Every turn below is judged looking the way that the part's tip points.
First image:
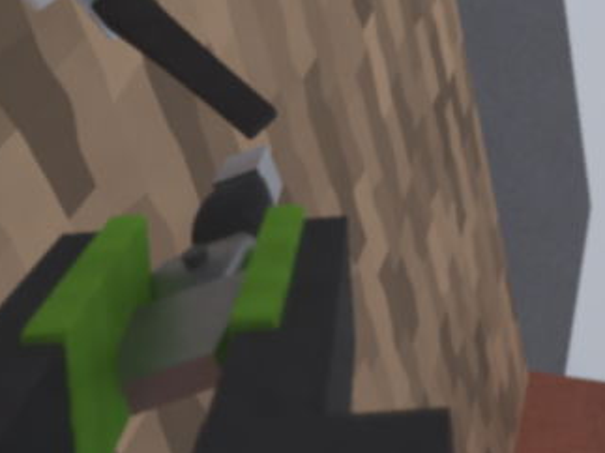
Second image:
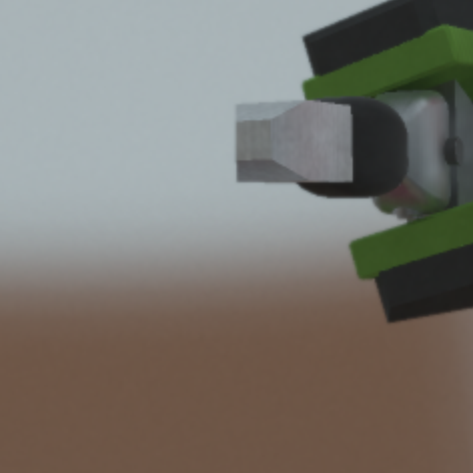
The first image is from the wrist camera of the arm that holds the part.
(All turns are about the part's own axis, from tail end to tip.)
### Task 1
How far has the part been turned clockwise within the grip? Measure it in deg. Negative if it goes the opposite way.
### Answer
-16.4

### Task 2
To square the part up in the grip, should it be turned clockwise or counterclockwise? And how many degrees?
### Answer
clockwise, 16.4°
